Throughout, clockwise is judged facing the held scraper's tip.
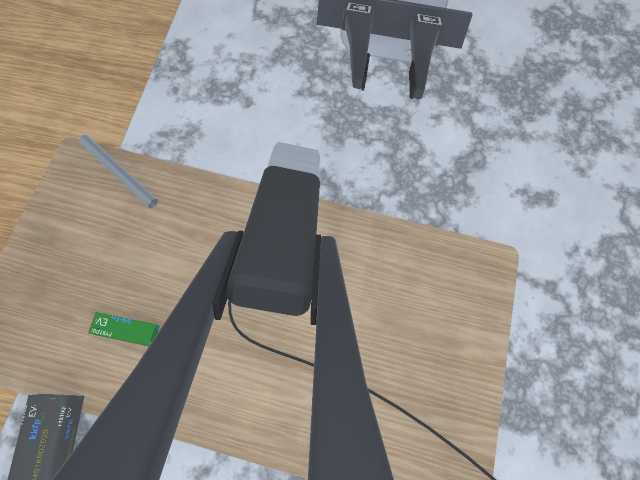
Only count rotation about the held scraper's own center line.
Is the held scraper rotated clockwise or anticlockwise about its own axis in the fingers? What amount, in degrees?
Anticlockwise, 10 degrees
